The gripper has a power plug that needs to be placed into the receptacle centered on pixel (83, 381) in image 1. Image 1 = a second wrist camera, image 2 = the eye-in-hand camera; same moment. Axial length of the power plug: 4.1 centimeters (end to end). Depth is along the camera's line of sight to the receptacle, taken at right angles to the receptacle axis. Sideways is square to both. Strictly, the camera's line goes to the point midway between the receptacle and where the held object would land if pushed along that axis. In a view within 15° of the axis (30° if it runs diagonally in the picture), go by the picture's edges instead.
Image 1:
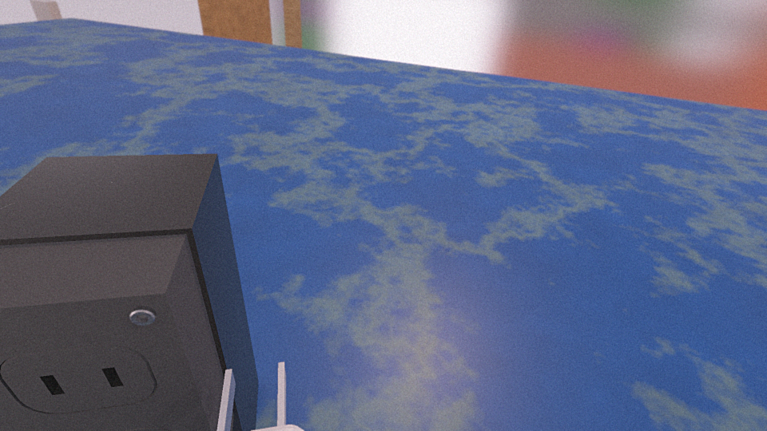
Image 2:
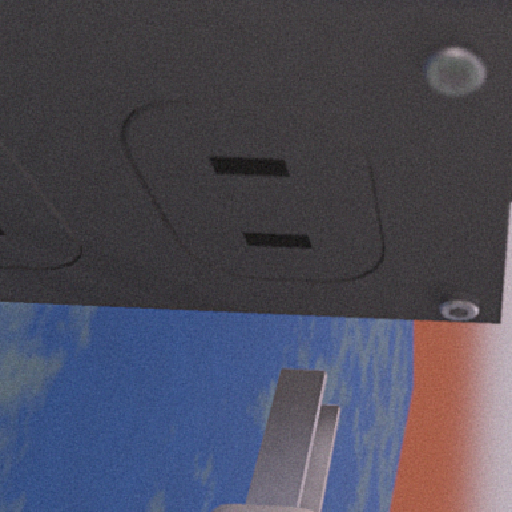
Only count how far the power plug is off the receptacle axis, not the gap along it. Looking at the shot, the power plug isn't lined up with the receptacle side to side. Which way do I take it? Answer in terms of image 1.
Left
